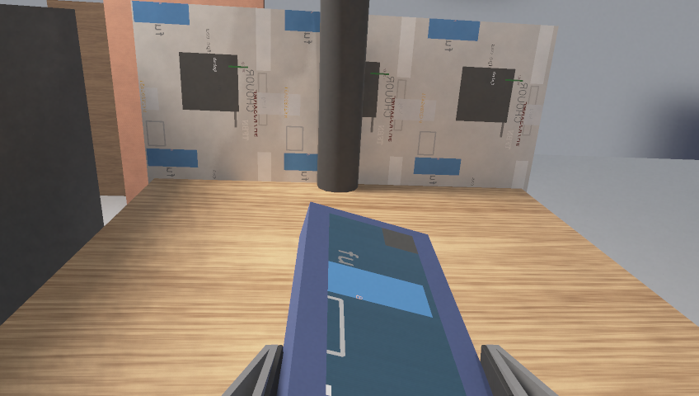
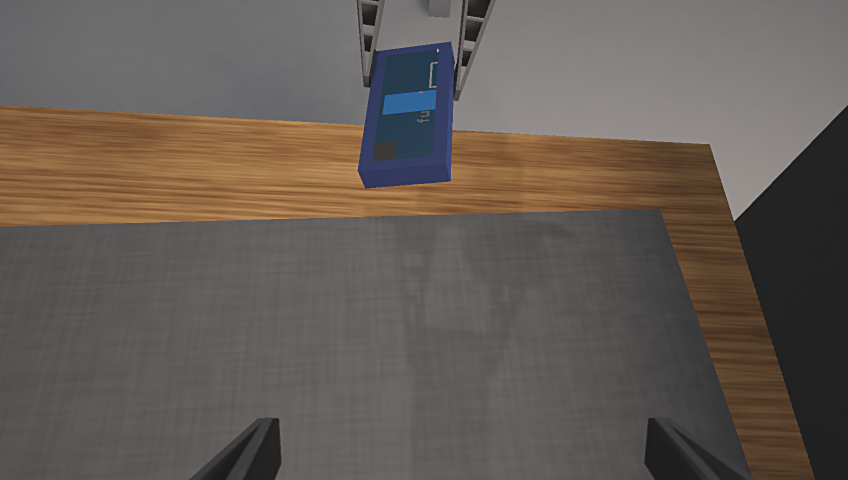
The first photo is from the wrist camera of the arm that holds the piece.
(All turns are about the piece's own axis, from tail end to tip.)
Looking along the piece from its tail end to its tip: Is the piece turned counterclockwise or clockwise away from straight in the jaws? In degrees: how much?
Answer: Clockwise, 18 deg
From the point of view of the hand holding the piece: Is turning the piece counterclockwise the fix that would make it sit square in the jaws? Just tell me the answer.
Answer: Yes
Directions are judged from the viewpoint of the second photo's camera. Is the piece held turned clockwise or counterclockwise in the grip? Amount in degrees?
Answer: Counterclockwise, 18 deg
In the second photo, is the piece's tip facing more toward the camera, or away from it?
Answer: Toward
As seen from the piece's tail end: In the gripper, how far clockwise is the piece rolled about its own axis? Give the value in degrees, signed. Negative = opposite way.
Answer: 18
